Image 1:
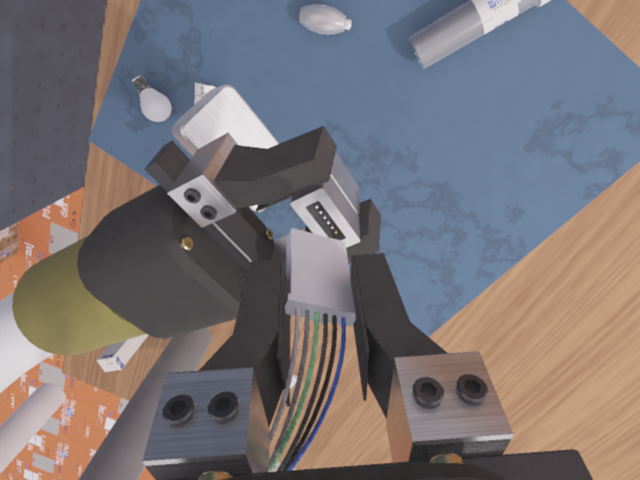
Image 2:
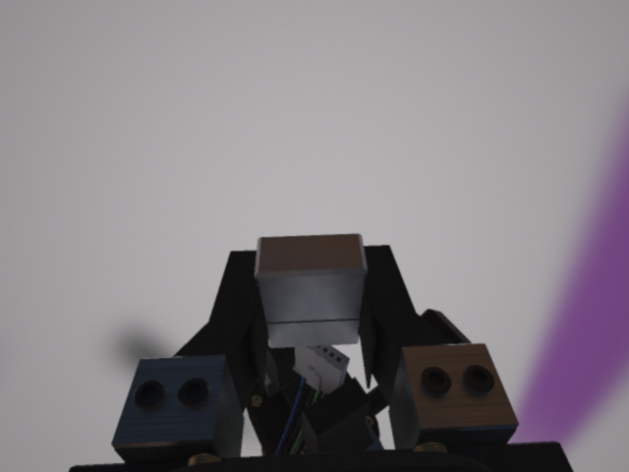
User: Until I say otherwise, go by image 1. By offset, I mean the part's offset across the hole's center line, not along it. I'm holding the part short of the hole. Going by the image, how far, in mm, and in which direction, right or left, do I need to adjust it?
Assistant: 3 mm, right

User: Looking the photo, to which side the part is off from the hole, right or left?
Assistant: Left

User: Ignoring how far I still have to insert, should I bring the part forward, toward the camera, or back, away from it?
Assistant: I should bring it back.

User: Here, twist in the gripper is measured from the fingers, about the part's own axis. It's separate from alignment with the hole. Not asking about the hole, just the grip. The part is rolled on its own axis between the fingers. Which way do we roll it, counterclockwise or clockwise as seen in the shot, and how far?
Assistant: Counterclockwise, 23°

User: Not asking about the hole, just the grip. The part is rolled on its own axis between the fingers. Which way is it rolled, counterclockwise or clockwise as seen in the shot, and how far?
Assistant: Clockwise, 23°

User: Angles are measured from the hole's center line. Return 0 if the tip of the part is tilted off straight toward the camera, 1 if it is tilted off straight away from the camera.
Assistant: 1

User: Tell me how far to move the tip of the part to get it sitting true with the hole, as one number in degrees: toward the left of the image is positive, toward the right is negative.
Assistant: -6°

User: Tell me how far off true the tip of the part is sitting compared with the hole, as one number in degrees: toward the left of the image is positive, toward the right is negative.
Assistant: 6°

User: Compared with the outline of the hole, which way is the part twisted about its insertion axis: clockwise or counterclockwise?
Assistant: It's twisted counterclockwise.

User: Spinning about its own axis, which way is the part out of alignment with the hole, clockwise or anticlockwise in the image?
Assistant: It's out anticlockwise.
